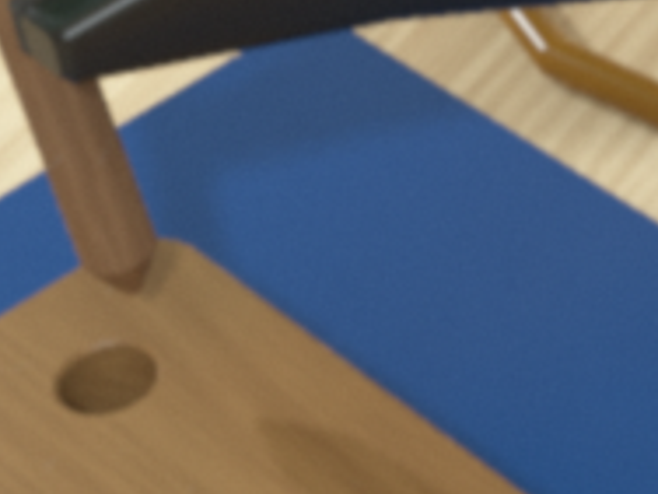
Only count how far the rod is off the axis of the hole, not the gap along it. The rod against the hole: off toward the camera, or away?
away

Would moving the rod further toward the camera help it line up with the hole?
Yes

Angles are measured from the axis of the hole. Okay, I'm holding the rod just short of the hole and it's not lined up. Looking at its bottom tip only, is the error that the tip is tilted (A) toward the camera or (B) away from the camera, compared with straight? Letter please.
A

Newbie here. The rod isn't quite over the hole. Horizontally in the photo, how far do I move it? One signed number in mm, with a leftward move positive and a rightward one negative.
+4.3 mm

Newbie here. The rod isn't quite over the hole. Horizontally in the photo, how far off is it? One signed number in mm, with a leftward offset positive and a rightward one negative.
-4.3 mm

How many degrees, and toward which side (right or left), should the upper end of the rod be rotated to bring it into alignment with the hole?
4° to the right

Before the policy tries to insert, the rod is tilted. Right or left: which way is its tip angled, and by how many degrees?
Right, 4 degrees
